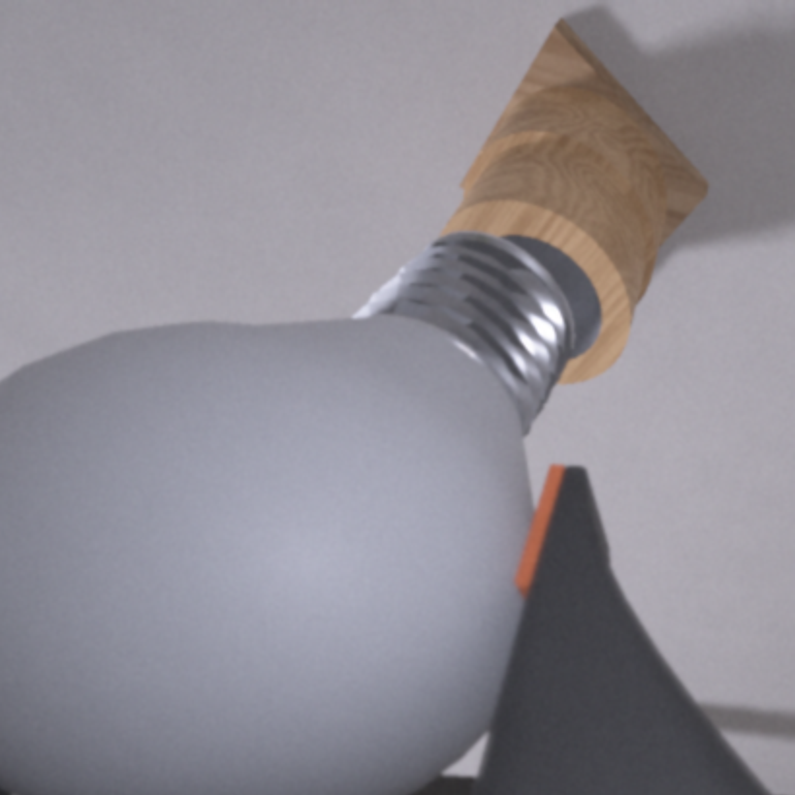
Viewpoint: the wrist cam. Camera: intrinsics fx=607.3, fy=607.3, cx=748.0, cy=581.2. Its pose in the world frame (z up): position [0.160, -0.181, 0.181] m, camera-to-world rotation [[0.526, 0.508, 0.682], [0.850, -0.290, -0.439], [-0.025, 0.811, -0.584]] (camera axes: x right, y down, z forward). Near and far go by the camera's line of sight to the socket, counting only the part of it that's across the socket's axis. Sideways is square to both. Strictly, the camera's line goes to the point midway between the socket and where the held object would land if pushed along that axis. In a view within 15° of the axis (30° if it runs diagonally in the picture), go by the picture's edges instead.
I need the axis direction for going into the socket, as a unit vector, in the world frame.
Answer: [0.00, 0.00, -1.00]

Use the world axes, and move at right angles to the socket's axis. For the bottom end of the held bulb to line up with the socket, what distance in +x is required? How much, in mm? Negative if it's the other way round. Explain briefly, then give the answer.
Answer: Move right ≈ 4.7 mm, along [0.93, 0.38, 0.00]
Move away from the camera ≈ 13.7 mm, along [0.38, -0.93, 0.00]
x: 4.7 × 0.93 + 13.7 × 0.38 = 9.6 mm
Answer: 9.6

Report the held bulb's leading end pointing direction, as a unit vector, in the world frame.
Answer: [0.09, 0.08, -0.99]

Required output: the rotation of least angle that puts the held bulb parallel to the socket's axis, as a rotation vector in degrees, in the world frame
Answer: [-4, 5, 0]

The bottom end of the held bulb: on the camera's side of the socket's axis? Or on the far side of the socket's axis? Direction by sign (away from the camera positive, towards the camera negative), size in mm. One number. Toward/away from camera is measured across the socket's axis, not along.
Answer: -13.7

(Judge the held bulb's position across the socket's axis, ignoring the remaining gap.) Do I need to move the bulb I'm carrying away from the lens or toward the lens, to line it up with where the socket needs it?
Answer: I need to move it away from the lens.

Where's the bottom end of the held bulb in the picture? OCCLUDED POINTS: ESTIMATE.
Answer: (500, 309)

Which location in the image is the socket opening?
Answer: (535, 304)

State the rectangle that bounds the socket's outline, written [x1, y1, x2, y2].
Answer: [464, 235, 602, 361]

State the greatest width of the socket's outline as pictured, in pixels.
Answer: 151

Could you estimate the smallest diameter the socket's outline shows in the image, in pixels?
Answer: 111

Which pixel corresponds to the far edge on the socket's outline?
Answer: (513, 351)

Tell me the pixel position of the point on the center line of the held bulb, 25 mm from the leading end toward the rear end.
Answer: (431, 402)

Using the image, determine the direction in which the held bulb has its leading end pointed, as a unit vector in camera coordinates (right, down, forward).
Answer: [0.14, -0.78, 0.61]

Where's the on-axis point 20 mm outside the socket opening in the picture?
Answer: (510, 361)

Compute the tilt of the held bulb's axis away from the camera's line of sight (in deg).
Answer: 40

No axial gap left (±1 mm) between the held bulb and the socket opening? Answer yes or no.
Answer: No

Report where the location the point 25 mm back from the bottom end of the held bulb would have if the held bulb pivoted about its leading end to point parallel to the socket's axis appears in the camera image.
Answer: (453, 408)

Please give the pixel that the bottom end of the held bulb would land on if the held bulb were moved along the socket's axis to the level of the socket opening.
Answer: (536, 234)

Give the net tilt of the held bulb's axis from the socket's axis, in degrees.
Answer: 7
